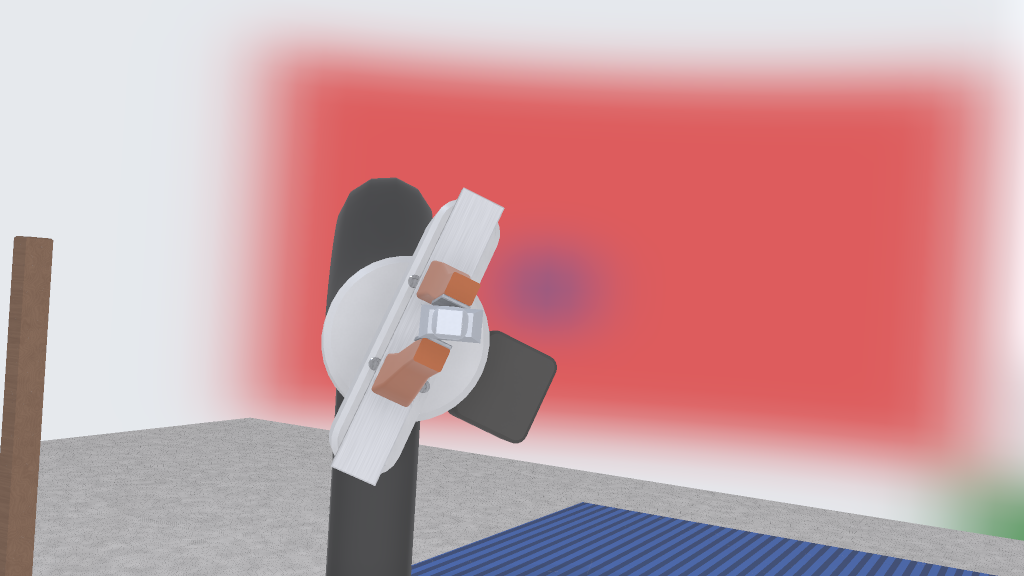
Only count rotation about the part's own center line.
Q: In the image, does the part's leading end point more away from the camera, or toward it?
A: toward
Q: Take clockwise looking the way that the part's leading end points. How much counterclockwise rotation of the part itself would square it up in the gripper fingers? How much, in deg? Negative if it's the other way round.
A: 19.6
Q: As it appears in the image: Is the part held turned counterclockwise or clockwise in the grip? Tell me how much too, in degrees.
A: 19.6° counterclockwise
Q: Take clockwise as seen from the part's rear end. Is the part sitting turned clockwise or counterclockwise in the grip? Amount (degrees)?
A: 19.6° clockwise
